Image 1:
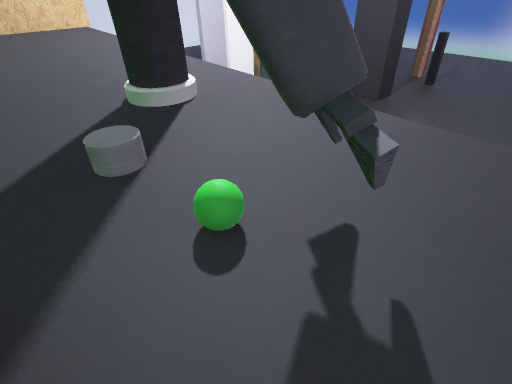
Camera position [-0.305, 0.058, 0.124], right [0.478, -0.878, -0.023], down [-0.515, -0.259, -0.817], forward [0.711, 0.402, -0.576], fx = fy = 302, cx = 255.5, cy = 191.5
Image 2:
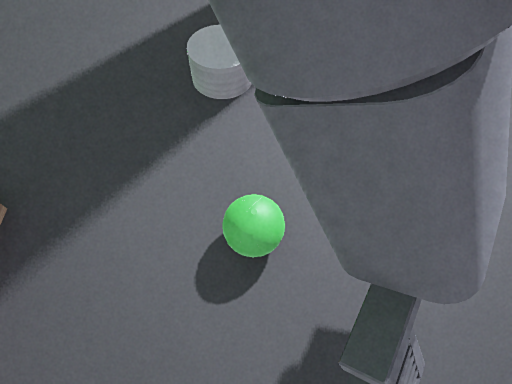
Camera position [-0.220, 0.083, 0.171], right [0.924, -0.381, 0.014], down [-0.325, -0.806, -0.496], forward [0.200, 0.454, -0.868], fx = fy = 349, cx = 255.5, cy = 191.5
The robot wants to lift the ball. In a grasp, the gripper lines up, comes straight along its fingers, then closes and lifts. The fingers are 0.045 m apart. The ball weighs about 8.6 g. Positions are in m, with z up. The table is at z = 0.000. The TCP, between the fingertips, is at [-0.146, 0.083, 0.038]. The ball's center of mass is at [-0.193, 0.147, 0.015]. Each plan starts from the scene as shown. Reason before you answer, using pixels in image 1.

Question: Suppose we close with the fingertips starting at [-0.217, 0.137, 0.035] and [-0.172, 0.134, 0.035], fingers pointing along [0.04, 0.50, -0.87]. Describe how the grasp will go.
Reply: Open fingertips: [204, 205] and [255, 165]
Their height above the table: 0.035 m
Way in: clear.
Between the pads: nothing. They close 0.008 m short of it.
Answer: The fingers miss it, and close on air.

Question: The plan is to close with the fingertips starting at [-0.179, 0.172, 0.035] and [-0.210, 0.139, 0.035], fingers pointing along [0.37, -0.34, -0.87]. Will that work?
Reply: Open fingertips: [195, 156] and [210, 196]
Their height above the table: 0.035 m
Way in: clear.
Between the pads: nothing. They close 0.006 m short of it.
Answer: No.

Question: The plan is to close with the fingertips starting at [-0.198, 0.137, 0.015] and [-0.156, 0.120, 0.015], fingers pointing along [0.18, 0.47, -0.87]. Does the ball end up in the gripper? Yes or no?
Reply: Open fingertips: [229, 215] and [286, 185]
Their height above the table: 0.015 m
Way in: a finger hits the ball at [229, 207].
Answer: No

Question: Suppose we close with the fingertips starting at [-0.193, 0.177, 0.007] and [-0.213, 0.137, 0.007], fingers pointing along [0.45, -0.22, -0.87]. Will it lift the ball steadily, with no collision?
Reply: Open fingertips: [182, 201] and [216, 241]
Their height above the table: 0.007 m
Way in: clear.
The fingers overlap it by 0.009 m from their tips.
They only catch its edge, so the first finger pushes it aside.
Answer: No

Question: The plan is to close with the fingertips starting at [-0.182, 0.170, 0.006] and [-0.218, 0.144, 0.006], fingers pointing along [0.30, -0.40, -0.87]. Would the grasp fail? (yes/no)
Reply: Open fingertips: [200, 196] and [199, 244]
Their height above the table: 0.006 m
Way in: clear.
The fingers overlap it by 0.010 m from their tips.
They meet a corner or a slope.
That's too steep for friction to hold.
Answer: yes
